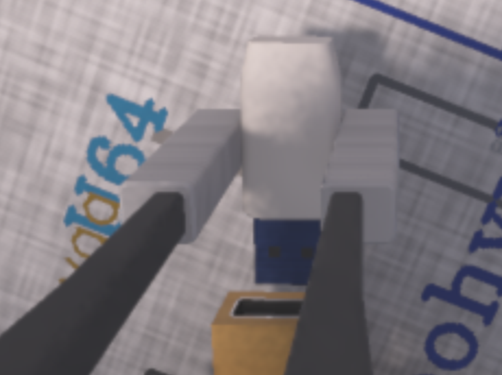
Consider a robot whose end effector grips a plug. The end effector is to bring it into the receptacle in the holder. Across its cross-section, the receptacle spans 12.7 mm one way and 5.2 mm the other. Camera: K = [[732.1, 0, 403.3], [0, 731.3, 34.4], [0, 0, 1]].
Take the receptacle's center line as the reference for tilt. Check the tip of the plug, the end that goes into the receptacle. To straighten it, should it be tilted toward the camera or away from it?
Away from it
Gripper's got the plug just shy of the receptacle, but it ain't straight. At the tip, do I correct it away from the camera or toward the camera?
Away
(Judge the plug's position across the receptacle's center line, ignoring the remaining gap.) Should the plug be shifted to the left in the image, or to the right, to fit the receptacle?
It should be shifted to the left.
